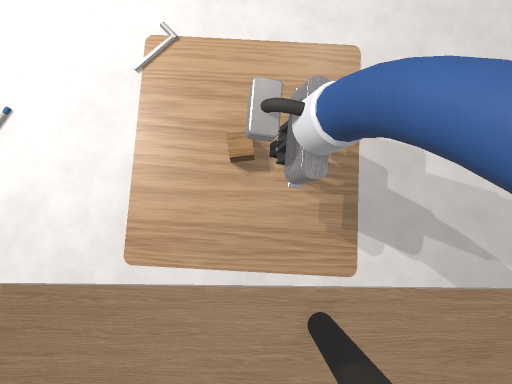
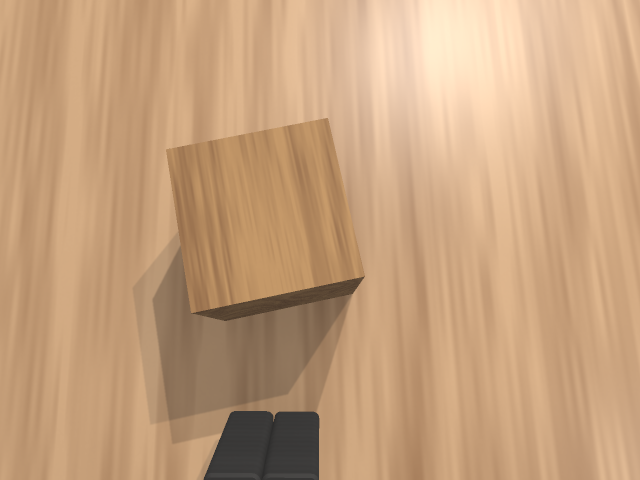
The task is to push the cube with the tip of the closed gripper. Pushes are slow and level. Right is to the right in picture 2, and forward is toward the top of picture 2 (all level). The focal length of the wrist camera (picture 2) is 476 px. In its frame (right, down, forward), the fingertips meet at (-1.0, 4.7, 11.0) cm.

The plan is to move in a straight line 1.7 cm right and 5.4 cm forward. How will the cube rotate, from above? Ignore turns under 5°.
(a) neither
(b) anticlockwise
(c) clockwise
b

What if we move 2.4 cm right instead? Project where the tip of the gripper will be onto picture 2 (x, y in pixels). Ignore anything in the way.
(377, 445)

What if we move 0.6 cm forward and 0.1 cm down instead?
(275, 416)

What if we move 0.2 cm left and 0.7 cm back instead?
(266, 477)
